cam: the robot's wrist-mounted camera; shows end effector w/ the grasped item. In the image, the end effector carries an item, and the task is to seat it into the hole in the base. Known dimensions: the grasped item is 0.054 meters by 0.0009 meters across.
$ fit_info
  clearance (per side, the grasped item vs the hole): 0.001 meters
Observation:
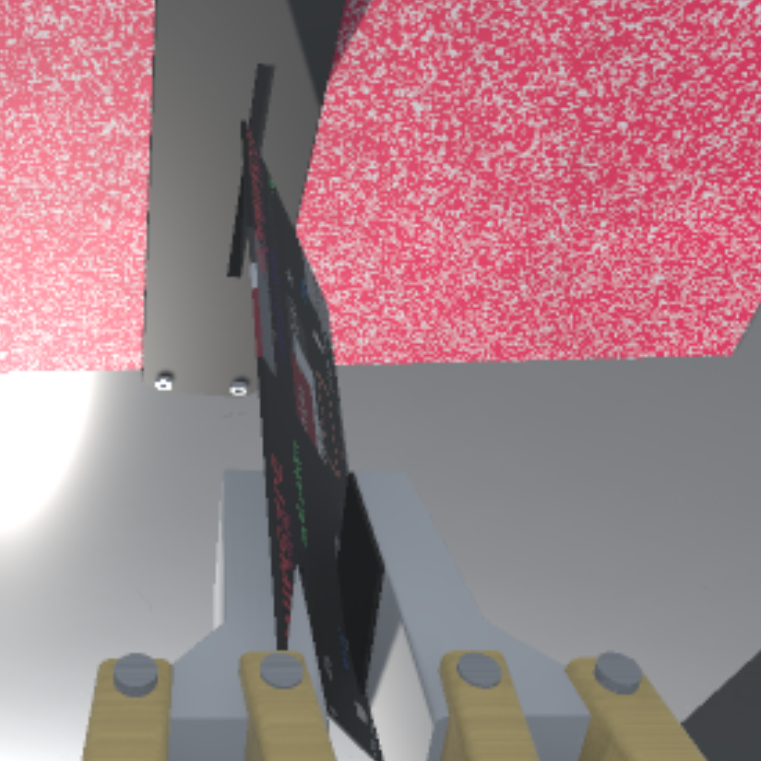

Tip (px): [288, 222]
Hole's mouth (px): [248, 183]
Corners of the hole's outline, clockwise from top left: [257, 63], [275, 65], [241, 277], [227, 276]
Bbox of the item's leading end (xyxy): [242, 124, 326, 301]
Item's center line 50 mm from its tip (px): [314, 473]
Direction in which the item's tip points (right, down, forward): [-0.02, -0.80, 0.60]
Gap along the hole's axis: 7.8 mm
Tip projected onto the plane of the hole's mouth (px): [288, 191]
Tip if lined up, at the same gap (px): [247, 215]
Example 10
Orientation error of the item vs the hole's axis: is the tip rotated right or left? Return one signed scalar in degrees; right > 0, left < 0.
-4
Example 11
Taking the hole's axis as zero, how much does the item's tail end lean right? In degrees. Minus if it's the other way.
4
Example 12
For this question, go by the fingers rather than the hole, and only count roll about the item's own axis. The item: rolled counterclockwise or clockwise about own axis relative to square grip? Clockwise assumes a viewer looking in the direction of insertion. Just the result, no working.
Counterclockwise
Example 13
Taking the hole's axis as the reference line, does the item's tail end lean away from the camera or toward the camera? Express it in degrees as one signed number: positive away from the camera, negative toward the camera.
0
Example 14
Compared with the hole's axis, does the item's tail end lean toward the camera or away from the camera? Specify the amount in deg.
0 deg
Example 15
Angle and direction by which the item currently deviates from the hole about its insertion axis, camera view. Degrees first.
24° counterclockwise
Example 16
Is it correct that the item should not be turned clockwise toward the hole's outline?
No
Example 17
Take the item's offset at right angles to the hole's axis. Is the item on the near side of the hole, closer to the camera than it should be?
No
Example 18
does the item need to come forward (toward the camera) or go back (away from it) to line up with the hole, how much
forward, 1.9 mm
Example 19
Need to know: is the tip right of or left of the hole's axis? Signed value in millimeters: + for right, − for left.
7.5
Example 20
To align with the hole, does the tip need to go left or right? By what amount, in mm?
Left, 7.5 mm
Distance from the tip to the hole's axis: 7.7 mm
